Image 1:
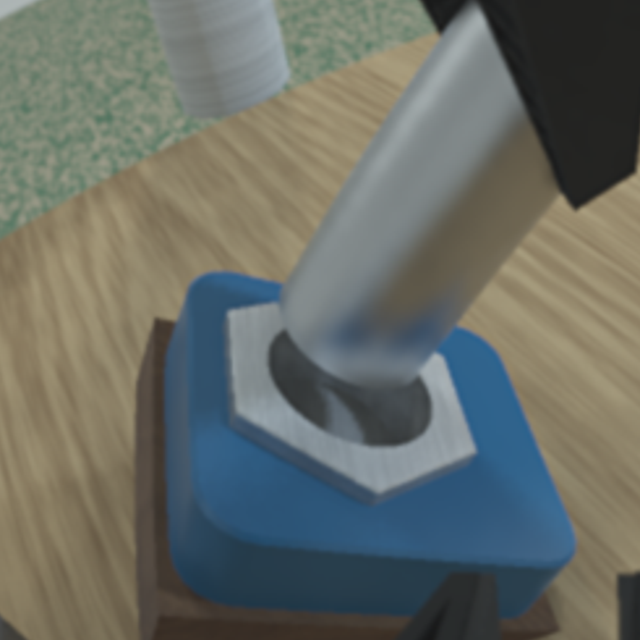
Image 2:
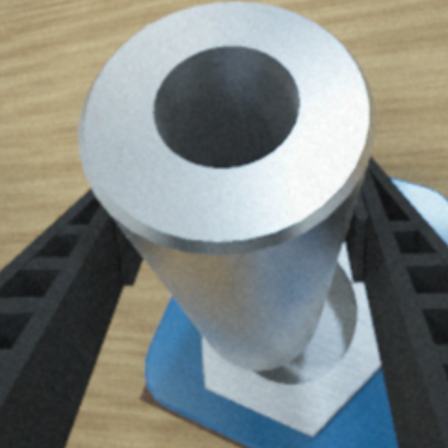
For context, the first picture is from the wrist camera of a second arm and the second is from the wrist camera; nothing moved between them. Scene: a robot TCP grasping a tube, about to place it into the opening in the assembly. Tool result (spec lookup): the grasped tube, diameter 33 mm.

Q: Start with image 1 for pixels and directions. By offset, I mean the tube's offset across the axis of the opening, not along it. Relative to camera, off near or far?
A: Far

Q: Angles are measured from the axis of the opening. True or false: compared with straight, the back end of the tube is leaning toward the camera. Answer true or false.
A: true

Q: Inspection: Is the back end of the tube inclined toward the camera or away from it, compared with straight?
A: The back end is inclined 2.9° toward the camera.

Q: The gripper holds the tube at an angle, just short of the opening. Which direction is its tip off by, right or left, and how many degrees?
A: Left, 5.4 degrees

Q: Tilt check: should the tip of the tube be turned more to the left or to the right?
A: right

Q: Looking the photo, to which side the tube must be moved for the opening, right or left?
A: Right

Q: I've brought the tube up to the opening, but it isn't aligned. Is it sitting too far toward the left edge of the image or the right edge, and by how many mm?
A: The left edge, 4.9 mm

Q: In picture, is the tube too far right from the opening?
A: No
